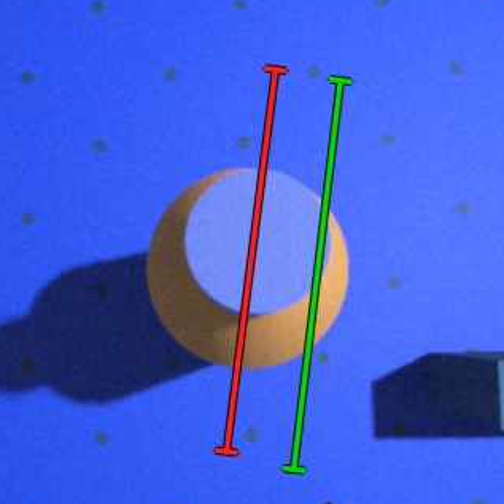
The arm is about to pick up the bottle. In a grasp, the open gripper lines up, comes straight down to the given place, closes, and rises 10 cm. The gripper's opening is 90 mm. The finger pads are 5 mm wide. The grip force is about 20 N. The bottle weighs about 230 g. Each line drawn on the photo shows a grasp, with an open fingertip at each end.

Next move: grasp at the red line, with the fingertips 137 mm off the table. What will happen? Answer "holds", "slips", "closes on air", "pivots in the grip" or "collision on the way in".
holds
